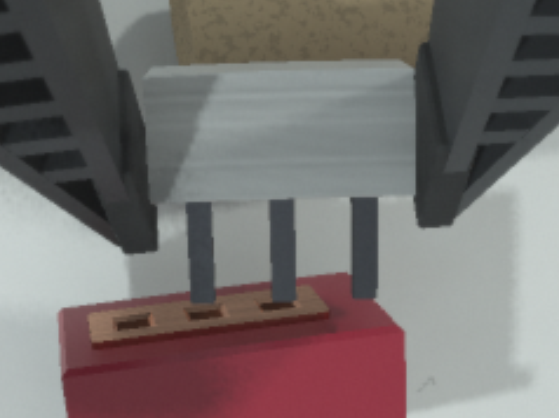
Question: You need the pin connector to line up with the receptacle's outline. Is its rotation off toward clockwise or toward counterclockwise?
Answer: It's off toward clockwise.

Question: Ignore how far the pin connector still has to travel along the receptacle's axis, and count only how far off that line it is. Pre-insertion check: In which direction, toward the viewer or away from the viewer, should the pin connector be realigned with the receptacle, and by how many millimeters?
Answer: Away from the viewer, 14 mm

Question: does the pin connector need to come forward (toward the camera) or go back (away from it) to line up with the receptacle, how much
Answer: back, 14 mm

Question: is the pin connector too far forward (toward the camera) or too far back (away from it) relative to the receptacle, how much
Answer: too far forward, 14 mm

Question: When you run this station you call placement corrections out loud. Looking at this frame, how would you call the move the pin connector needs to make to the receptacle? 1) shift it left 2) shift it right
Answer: 1

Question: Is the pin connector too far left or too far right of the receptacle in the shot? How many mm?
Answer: Right, 12 mm

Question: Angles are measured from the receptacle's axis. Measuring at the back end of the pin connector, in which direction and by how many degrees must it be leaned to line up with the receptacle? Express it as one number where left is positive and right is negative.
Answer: +2°

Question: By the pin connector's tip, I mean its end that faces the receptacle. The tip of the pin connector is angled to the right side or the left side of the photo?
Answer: It is angled to the left side.

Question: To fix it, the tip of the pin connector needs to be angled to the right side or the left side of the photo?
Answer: It needs to be angled to the right side.
